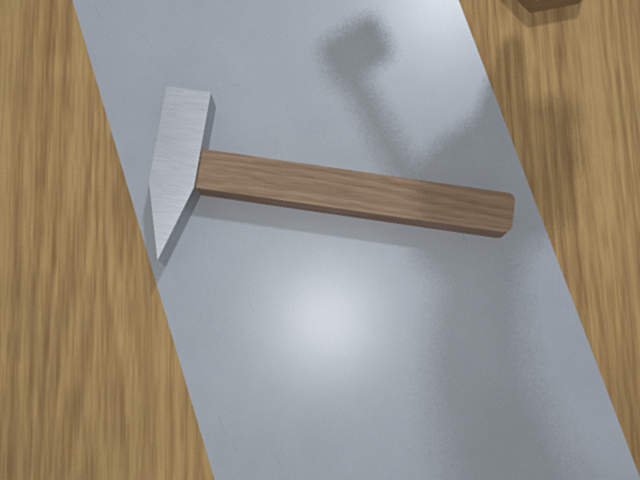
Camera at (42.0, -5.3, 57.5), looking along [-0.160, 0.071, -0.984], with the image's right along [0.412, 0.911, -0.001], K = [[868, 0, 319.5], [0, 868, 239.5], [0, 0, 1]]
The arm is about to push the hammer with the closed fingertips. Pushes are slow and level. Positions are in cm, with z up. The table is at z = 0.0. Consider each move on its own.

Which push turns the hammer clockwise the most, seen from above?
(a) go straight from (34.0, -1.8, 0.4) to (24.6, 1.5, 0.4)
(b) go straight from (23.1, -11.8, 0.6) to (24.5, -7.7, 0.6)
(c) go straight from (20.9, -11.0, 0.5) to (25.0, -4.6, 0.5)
(c)

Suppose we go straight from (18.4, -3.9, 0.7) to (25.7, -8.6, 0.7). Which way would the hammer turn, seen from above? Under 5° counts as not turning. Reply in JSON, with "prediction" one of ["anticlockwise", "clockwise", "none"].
{"prediction": "anticlockwise"}

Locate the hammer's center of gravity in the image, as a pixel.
(198, 165)
